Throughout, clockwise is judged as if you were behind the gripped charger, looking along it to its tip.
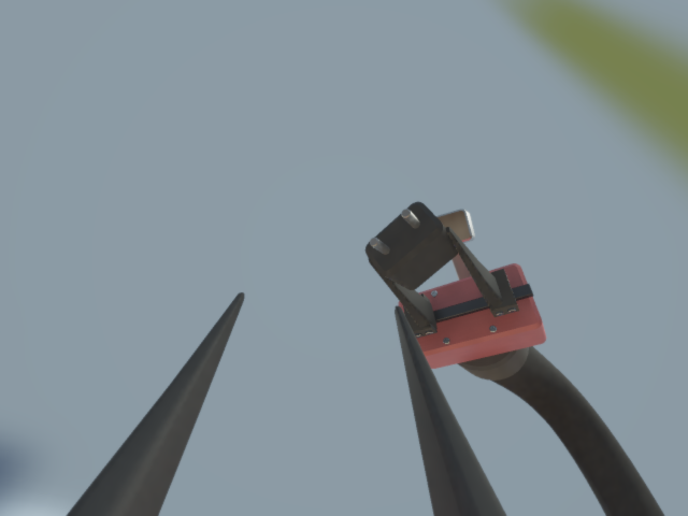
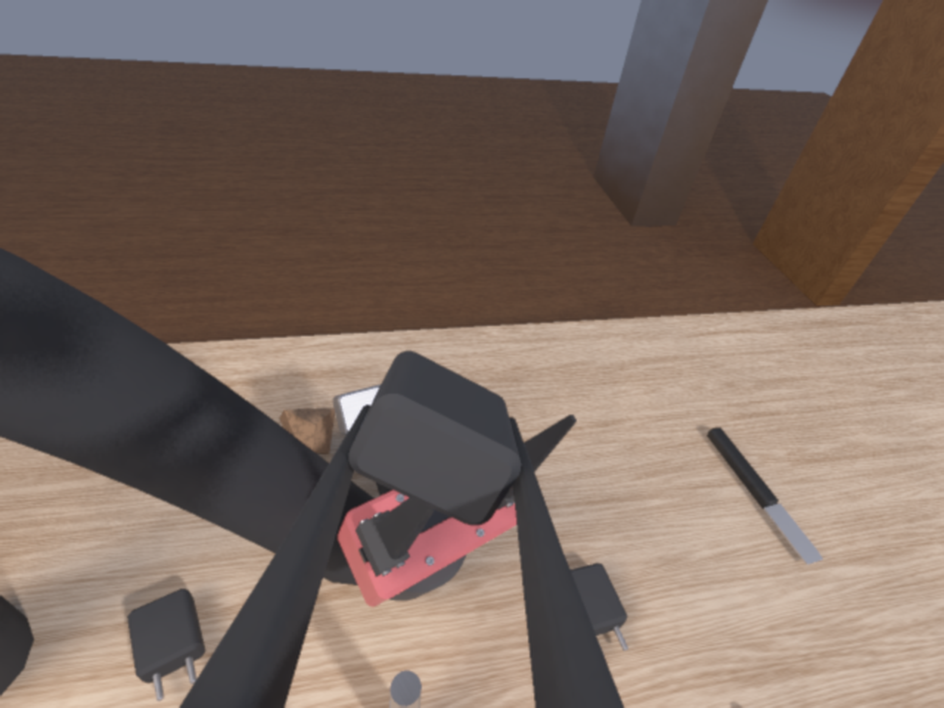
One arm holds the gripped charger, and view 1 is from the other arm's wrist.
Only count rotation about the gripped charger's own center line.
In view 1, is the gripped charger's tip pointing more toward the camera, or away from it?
Toward

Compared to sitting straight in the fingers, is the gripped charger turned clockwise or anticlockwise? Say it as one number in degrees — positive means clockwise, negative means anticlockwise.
23
